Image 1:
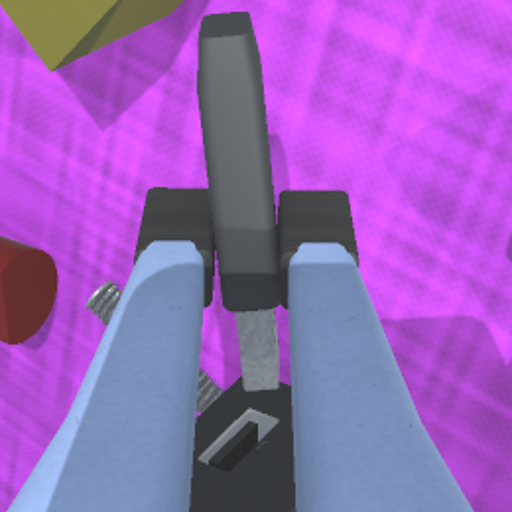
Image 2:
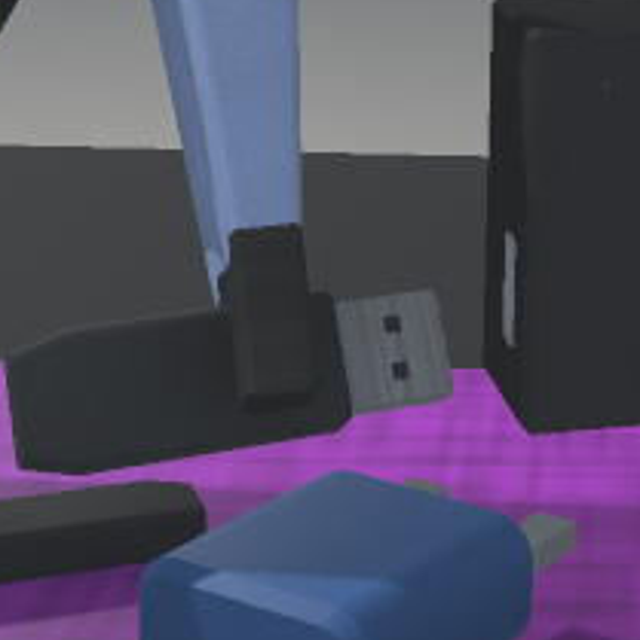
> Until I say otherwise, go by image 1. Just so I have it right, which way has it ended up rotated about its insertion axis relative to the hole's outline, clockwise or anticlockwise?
Anticlockwise
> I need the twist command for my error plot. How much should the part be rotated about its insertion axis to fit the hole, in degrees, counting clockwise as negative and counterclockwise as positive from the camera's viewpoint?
-33°
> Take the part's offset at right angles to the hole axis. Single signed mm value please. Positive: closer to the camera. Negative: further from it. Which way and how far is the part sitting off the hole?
-5
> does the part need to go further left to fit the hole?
yes
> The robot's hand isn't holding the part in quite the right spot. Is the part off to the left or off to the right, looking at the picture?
It's off to the right.
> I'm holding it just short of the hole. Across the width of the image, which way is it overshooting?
To the right.
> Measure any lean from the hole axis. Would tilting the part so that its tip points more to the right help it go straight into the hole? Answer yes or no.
no
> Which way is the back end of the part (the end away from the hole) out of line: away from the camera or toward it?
Away from the camera
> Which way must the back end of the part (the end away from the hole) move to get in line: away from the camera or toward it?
Toward it
